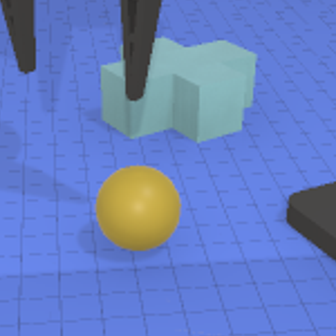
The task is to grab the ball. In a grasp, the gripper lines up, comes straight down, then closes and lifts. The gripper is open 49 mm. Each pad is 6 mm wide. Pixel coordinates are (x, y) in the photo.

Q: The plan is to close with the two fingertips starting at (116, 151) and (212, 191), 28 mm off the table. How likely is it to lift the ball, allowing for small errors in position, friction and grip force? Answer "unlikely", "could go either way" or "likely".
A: unlikely
